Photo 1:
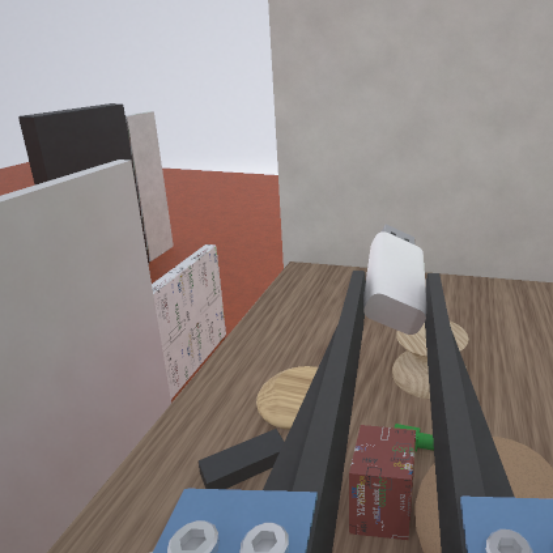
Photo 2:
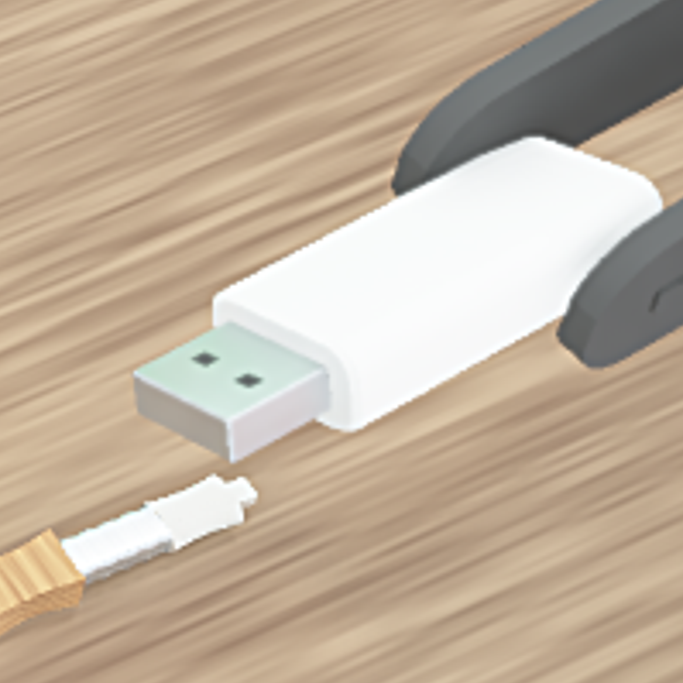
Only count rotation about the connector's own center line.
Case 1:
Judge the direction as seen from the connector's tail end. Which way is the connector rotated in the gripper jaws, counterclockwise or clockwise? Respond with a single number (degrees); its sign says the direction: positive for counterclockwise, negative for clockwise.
-25
